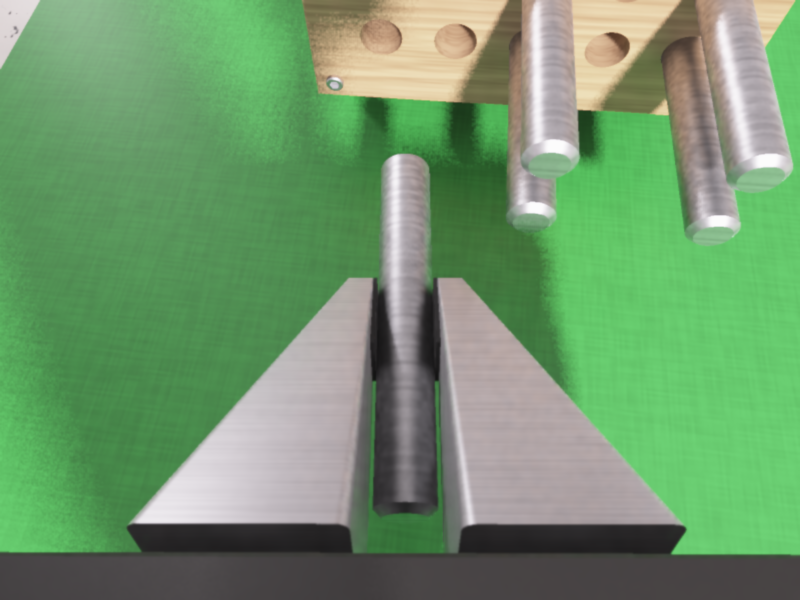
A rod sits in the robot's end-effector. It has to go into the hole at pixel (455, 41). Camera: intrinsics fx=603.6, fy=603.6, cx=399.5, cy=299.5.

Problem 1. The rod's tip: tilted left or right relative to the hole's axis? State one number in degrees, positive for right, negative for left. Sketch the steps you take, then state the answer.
Tip at (405,166)
50 mm back along its center line: (405,375)
If it were straight, that would be at (380,382)
The difference has a component of 24.3 px right
At about 5.53 px/mm, that's 24.3 / 5.53 = 4.4 mm
Its back end leans asin(4.4 / 50) = 5° that way, so its tip points left
So: -5
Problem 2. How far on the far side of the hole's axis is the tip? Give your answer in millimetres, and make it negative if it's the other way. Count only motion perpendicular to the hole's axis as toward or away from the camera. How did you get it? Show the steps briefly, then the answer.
Tip at (405,166), hole at (455,41)
Gap along the axis ≈ 40.3 mm
Pushed straight in, it lands at (419,38)
Its miss has a component of 0.7 px toward the camera
Scale that way ≈ 3.32 px/mm
Offset = 0.7 / 3.32 = 0.2 mm
So: -0.2
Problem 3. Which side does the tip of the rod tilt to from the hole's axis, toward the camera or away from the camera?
away
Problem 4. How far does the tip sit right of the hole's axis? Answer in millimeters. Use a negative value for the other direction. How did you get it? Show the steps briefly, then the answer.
Tip at (405,166), hole at (455,41)
Gap along the axis ≈ 40.3 mm
Pushed straight in, it lands at (419,38)
Its miss has a component of 35.8 px left
Scale that way ≈ 4.0 px/mm
Offset = 35.8 / 4.0 = 9.0 mm
So: -9.0
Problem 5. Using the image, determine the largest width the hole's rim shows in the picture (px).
43 px
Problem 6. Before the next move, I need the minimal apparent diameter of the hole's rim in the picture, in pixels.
35 px
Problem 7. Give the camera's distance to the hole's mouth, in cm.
16.5 cm
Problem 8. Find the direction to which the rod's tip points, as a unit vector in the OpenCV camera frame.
[0.00, -0.86, 0.51]
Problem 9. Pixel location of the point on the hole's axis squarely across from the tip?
(445,170)
